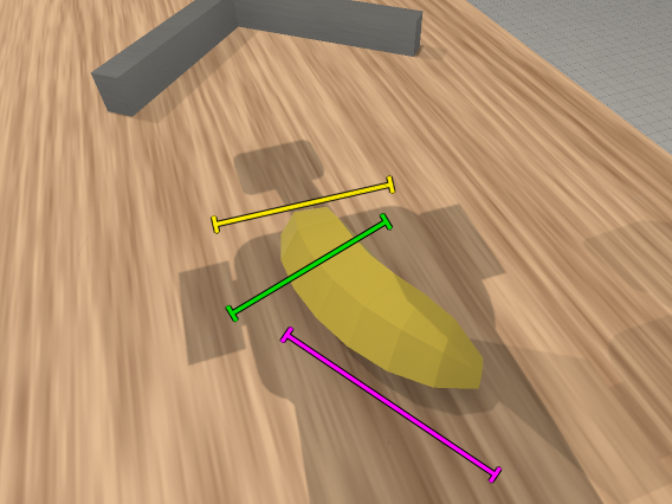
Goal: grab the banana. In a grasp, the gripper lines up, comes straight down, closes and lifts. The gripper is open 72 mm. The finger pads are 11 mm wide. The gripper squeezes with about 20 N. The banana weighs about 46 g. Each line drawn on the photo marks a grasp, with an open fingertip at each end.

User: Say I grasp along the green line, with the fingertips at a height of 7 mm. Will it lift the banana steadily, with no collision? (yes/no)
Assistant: yes
